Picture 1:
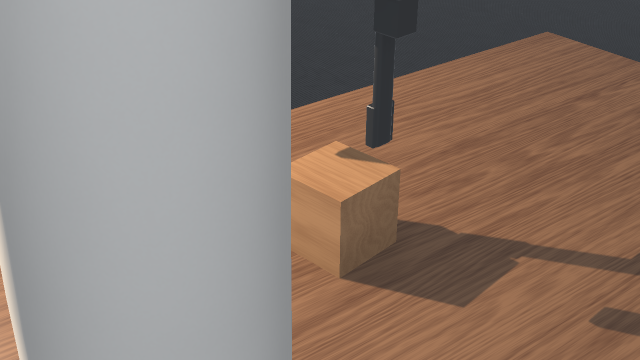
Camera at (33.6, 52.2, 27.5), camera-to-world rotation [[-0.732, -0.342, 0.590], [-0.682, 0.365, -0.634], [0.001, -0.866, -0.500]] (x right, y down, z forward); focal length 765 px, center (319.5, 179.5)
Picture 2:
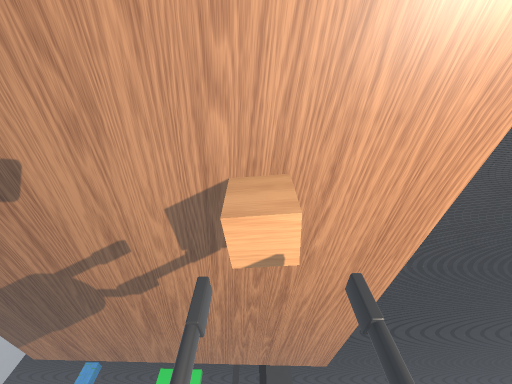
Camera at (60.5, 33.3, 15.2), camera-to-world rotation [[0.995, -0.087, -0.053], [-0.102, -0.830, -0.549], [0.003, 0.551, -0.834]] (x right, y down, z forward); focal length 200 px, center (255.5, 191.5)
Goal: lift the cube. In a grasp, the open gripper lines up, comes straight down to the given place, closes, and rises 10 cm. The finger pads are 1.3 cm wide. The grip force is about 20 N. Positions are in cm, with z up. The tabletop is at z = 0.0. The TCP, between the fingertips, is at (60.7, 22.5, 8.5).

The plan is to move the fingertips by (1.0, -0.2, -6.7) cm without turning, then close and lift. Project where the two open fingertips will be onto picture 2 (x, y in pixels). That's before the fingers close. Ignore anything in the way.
(236, 211) and (328, 209)

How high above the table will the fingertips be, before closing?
1.8 cm

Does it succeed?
No
